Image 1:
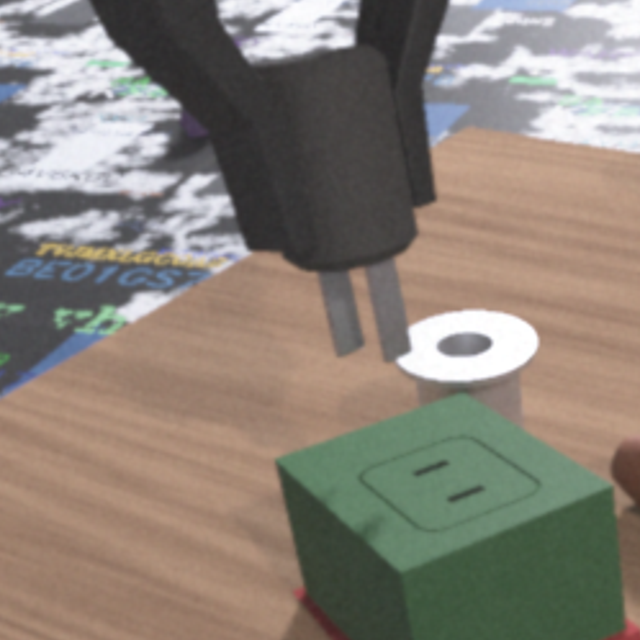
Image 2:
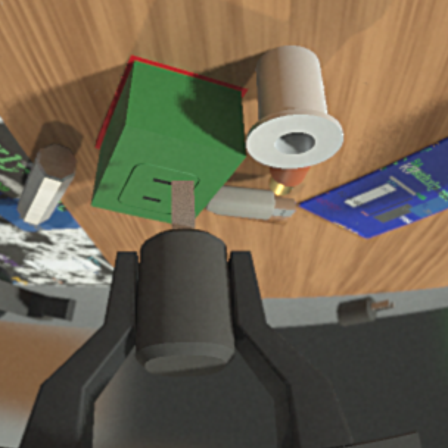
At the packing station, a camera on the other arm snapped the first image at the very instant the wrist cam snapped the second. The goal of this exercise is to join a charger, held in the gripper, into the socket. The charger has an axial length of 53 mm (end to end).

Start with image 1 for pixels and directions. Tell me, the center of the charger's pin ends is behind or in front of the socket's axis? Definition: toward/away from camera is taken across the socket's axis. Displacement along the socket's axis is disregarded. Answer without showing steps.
behind
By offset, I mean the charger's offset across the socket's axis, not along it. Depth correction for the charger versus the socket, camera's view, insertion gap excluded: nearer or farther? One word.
nearer
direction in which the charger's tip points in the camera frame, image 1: [0.15, 0.91, 0.39]
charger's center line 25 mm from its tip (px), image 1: [345, 220]
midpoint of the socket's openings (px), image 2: [156, 190]
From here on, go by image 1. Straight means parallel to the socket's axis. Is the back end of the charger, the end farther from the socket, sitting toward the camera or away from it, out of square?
Away from it
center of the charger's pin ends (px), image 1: [374, 355]
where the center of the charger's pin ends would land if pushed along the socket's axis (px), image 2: [183, 152]
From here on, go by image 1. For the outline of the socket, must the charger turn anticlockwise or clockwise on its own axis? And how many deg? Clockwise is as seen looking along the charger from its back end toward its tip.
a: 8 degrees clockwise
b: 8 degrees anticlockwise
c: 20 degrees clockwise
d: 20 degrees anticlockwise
c
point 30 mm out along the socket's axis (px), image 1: [422, 320]
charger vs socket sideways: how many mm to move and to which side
9.1 mm, right
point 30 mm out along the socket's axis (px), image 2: [151, 266]
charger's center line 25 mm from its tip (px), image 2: [183, 267]
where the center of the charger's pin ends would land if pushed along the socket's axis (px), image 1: [388, 433]
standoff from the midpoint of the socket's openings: 16.0 mm
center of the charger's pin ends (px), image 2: [182, 194]
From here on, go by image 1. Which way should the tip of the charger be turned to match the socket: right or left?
Left
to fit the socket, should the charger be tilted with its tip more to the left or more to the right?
left
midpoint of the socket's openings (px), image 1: [448, 480]
